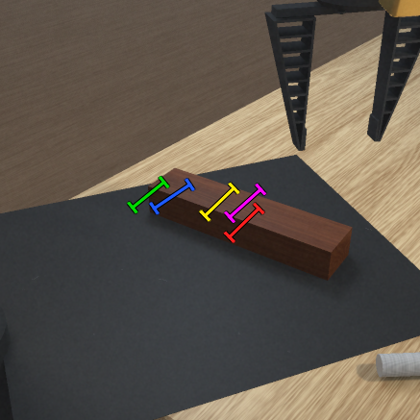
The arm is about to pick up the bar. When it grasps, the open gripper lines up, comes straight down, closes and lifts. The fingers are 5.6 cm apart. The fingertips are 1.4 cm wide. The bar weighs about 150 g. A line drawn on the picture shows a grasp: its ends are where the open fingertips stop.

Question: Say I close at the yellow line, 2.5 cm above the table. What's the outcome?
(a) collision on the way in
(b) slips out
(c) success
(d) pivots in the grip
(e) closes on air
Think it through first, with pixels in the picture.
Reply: Open fingertips: (205, 215) and (233, 188)
Way in: clear.
The fingers overlap it by 0.5 cm from their tips.
Width at the pads: 4.4 cm
Once gripped, the pads press on it head-on.
Weight: about 150 g
Center of mass: (244, 219), 2.7 cm horizontally from the middle of where it's gripped
The pads can hold that.
Answer: c
